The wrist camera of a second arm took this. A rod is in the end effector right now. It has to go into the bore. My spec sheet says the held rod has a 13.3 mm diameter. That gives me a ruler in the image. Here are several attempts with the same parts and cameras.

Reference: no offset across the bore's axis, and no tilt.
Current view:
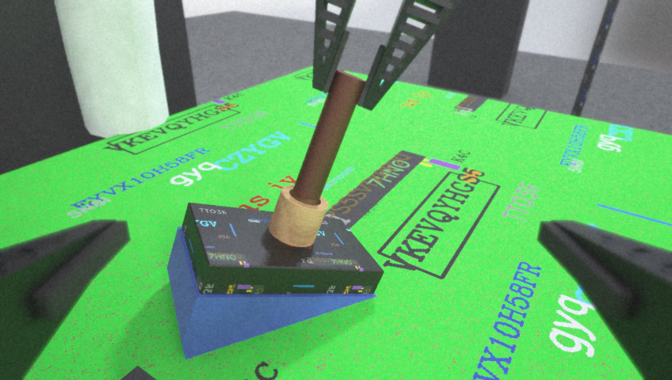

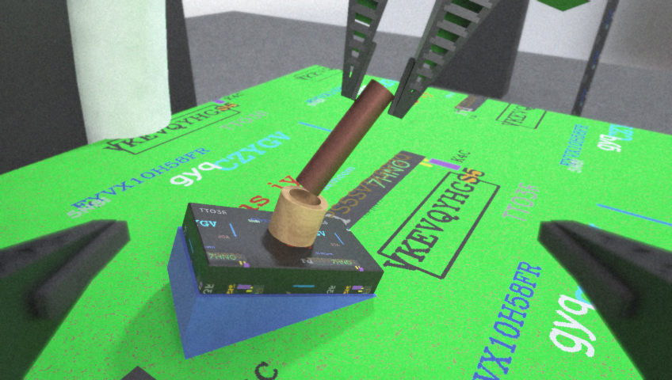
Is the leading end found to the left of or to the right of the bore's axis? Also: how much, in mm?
left, 1 mm
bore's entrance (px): [305, 196]
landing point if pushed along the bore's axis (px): [303, 196]
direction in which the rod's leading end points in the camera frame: [-0.61, 0.79, 0.10]

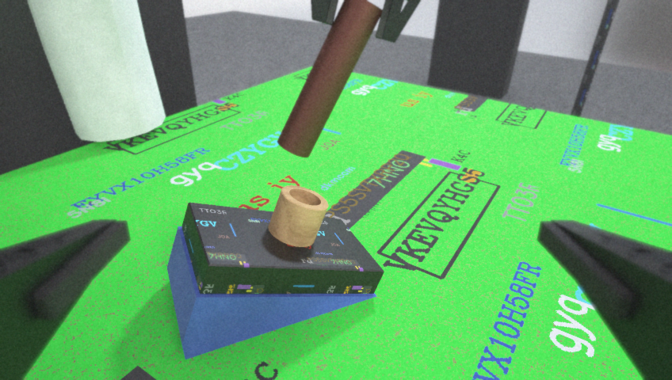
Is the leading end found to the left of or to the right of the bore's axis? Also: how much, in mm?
left, 12 mm
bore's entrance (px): [305, 196]
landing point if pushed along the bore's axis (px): [270, 214]
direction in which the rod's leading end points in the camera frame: [-0.46, 0.83, 0.33]

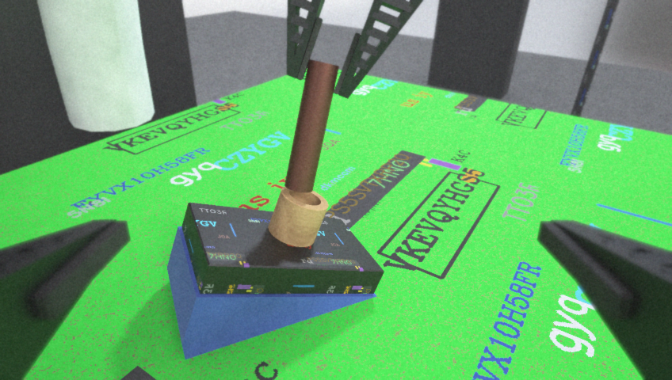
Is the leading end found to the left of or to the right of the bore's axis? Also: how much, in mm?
left, 4 mm
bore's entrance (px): [305, 196]
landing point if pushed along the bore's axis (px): [296, 194]
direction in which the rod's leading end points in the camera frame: [-0.21, 0.94, 0.27]

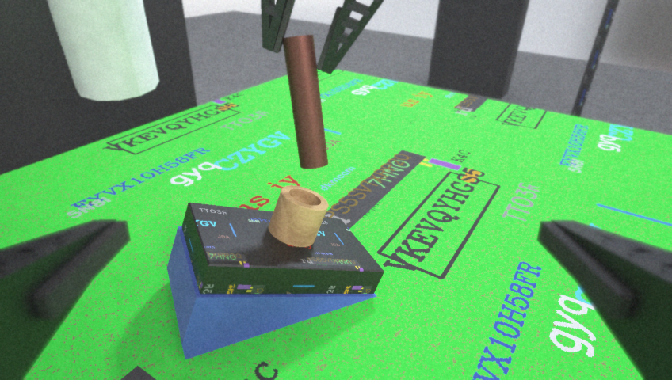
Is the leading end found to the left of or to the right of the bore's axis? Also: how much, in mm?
left, 1 mm
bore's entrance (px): [305, 196]
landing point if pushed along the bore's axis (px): [304, 192]
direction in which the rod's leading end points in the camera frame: [0.11, 0.94, 0.31]

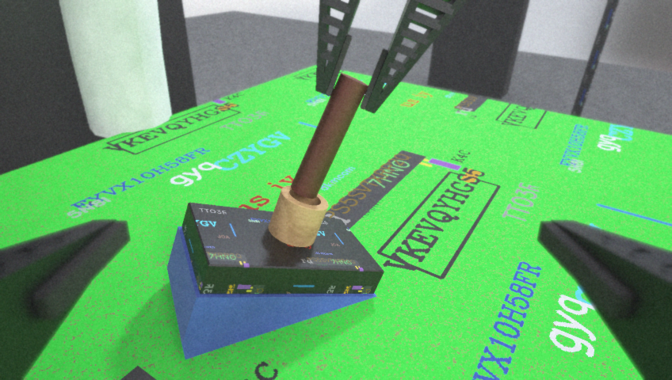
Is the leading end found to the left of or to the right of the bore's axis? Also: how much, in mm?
left, 2 mm
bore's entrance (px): [305, 196]
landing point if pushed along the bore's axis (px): [303, 192]
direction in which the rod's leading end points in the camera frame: [-0.41, 0.85, 0.33]

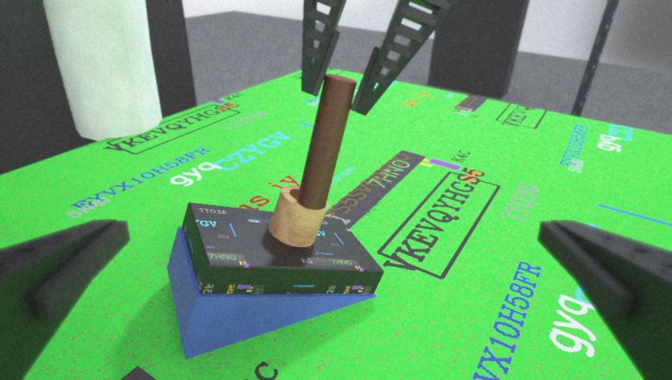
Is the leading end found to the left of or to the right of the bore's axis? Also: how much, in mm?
right, 4 mm
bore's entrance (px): [305, 196]
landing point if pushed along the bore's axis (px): [310, 204]
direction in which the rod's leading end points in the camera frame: [-0.23, 0.89, 0.39]
